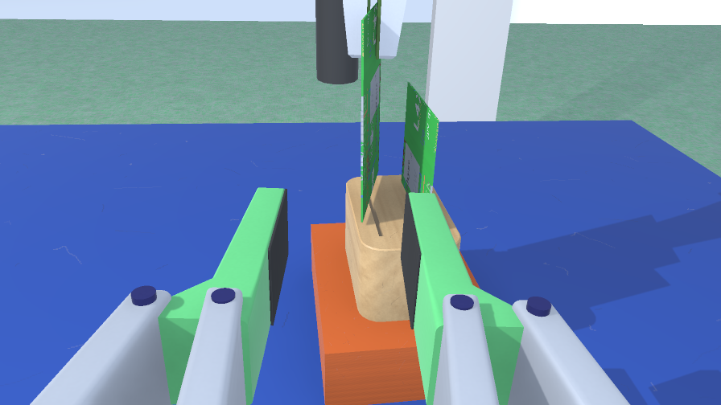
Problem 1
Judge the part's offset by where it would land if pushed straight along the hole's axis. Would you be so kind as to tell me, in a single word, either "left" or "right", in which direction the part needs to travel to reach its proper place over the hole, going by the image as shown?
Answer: right
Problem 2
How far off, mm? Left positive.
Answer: 0.8 mm
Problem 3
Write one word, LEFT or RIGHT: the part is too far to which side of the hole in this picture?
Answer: LEFT
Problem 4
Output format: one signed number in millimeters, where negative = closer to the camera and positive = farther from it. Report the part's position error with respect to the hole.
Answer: 7.6
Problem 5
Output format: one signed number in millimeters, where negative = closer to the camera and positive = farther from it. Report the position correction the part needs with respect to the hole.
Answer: -7.6
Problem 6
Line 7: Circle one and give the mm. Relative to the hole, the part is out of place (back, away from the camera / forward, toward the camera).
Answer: Back, away from the camera, 7.6 mm
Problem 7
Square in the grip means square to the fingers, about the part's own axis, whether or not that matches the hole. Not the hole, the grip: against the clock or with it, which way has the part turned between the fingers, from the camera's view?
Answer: with
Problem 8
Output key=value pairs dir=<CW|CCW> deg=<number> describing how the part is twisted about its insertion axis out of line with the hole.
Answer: dir=CW deg=17
